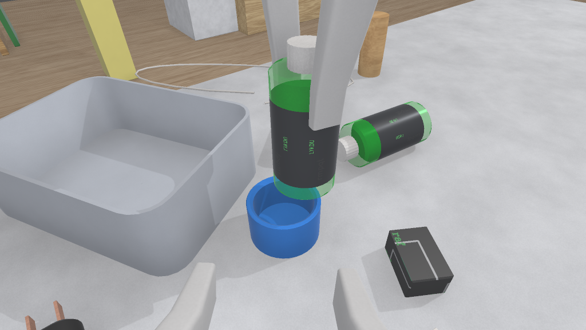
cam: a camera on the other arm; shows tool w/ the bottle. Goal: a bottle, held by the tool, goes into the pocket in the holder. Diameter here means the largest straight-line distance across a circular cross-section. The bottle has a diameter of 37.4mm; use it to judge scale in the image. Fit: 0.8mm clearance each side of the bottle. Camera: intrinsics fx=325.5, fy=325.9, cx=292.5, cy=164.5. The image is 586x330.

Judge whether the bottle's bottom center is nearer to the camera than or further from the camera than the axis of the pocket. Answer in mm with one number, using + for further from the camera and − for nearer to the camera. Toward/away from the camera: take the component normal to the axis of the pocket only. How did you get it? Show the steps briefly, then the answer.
Bottom at (303, 181), pocket at (283, 199)
Gap along the axis ≈ 11.1 mm
Pushed straight in, it lands at (303, 193)
Its miss has a component of 5.2 px further from the camera
Scale that way ≈ 1.12 px/mm
Offset = 5.2 / 1.12 = 4.6 mm
=> +4.6

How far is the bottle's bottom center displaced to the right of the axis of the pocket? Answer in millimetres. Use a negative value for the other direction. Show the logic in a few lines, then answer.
Bottom at (303, 181), pocket at (283, 199)
Gap along the axis ≈ 11.1 mm
Pushed straight in, it lands at (303, 193)
Its miss has a component of 20.3 px to the right
Scale that way ≈ 1.57 px/mm
Offset = 20.3 / 1.57 = 12.9 mm
=> +12.9

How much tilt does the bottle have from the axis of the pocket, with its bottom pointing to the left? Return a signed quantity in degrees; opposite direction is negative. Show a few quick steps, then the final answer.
Bottom at (303, 181)
50 mm back along its center line: (305, 109)
If it were straight, that would be at (304, 110)
The difference has a component of 0.7 px to the right
At about 1.91 px/mm, that's 0.7 / 1.91 = 0.4 mm
Its rear end leans asin(0.4 / 50) = 0° that way
=> 0

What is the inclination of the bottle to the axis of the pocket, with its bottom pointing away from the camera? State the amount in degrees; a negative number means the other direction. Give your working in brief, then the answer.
Bottom at (303, 181)
50 mm back along its center line: (305, 109)
If it were straight, that would be at (304, 110)
The difference has a component of 1.6 px further from the camera
At about 0.98 px/mm, that's 1.6 / 0.98 = 1.6 mm
Its rear end leans asin(1.6 / 50) = 2° that way, so its bottom points nearer to the camera
=> -2

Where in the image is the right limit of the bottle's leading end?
(330, 180)

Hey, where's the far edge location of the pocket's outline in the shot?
(283, 178)

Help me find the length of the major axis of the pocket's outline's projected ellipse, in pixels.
62 px

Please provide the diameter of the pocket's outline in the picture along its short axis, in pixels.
44 px

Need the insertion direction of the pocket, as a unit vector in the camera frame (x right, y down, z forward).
[0.01, 0.77, 0.64]

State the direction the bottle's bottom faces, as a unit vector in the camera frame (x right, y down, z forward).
[0.00, 0.79, 0.61]

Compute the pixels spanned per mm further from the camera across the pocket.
1.1

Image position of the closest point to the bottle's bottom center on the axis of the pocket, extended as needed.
(283, 186)
